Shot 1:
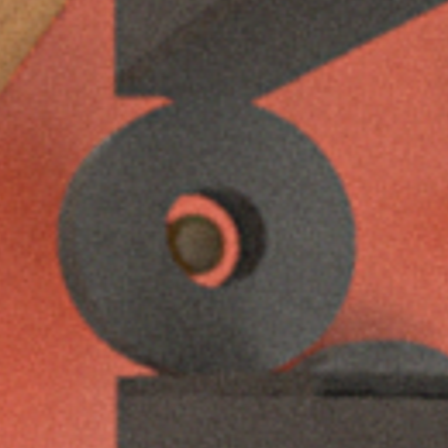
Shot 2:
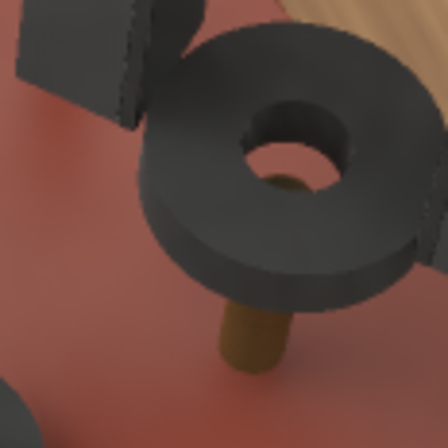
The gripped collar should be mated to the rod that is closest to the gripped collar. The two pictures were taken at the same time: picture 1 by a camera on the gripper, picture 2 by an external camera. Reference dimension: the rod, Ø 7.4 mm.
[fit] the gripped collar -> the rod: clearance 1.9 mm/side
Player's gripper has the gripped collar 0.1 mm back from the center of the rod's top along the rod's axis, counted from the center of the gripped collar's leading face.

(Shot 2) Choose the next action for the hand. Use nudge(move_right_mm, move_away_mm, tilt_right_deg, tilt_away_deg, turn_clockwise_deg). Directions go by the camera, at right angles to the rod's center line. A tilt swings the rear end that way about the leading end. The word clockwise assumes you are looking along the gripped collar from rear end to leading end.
nudge(-0.2, -1.2, 0, 0, 0)

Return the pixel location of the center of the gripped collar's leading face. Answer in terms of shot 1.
[188, 243]

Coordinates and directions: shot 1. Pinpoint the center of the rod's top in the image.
[199, 243]

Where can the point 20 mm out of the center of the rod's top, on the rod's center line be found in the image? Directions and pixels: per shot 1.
[283, 218]

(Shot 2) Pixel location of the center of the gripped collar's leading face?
[288, 187]

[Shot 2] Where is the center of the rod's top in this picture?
[283, 197]

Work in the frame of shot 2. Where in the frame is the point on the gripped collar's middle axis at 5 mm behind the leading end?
[294, 159]

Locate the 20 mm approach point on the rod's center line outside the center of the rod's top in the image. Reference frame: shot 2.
[308, 82]

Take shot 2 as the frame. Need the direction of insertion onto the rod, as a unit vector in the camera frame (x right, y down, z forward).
[-0.03, 0.50, 0.87]

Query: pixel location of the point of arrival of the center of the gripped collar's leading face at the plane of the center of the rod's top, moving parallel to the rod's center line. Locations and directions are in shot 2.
[288, 188]

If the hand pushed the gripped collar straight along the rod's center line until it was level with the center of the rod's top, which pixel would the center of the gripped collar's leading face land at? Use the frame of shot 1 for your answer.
[188, 243]

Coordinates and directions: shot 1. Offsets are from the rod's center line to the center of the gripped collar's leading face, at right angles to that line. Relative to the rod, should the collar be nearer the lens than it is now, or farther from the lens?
Farther
